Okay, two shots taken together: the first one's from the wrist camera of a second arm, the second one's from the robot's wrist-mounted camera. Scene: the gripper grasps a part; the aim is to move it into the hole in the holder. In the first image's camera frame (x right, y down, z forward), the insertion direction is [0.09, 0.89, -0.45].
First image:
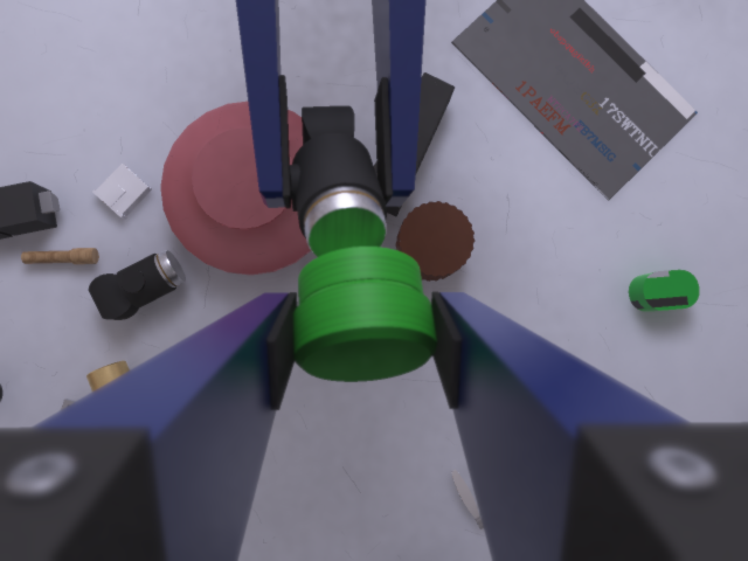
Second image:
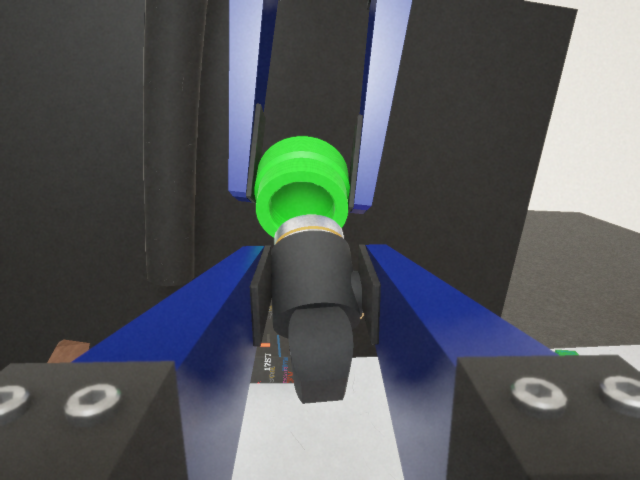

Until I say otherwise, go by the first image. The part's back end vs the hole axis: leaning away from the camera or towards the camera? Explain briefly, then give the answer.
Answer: Leading end at [347, 237]
50 mm back along its center line: [325, 139]
If it were straight, that would be at [337, 108]
The difference has a component of 25.8 px away from the camera
At about 2.2 px/mm, that's 25.8 / 2.2 = 11.7 mm
Its back end leans asin(11.7 / 50) = 14° that way, so its leading end points towards the camera
=> Away
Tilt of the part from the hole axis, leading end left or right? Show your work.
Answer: Leading end at [347, 237]
50 mm back along its center line: [325, 139]
If it were straight, that would be at [337, 108]
The difference has a component of 14.9 px left
At about 2.97 px/mm, that's 14.9 / 2.97 = 5.0 mm
Its back end leans asin(5.0 / 50) = 6° that way, so its leading end points right
=> Right
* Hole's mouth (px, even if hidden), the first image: [359, 279]
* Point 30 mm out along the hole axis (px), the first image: [351, 191]
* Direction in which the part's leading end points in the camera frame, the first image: [0.19, 0.75, -0.64]
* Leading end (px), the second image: [308, 235]
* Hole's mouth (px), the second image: [302, 210]
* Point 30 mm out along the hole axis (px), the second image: [300, 268]
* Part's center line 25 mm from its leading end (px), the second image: [314, 300]
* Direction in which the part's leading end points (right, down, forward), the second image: [-0.09, -0.82, 0.56]
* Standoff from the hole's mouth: 13.7 mm
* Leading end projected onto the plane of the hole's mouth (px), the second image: [308, 211]
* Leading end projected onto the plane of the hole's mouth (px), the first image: [350, 279]
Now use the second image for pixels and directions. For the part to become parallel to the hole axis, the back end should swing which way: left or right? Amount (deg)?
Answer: 5° left
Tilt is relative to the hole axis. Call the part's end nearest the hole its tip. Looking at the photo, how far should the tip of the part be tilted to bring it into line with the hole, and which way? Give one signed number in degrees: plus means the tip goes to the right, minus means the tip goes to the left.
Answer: 5°
